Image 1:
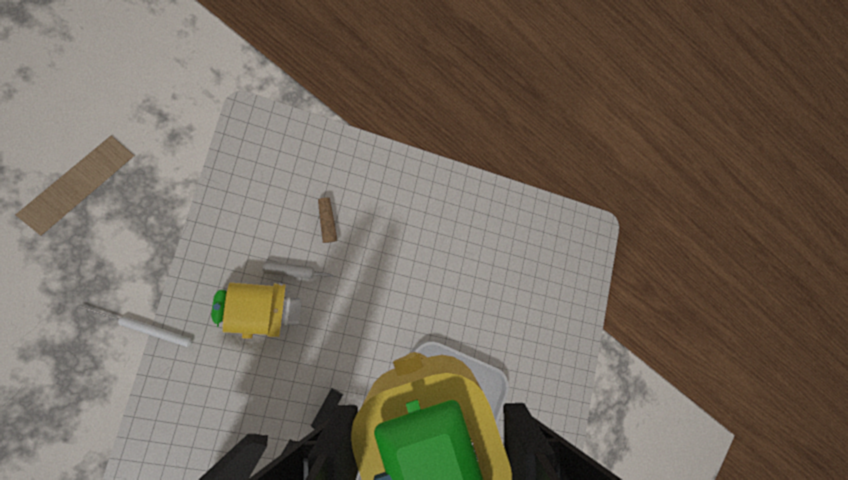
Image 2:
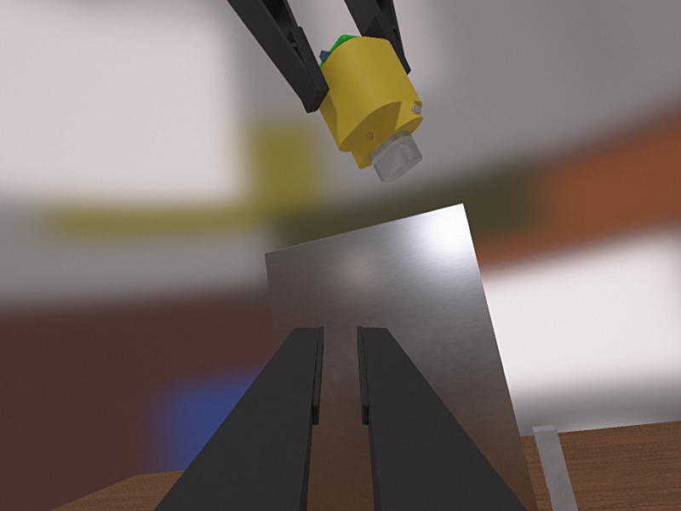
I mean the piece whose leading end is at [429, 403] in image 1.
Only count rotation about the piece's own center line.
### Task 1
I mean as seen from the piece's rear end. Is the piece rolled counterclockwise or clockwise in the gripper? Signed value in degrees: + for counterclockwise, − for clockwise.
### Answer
17
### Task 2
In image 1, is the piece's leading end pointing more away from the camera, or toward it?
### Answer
away
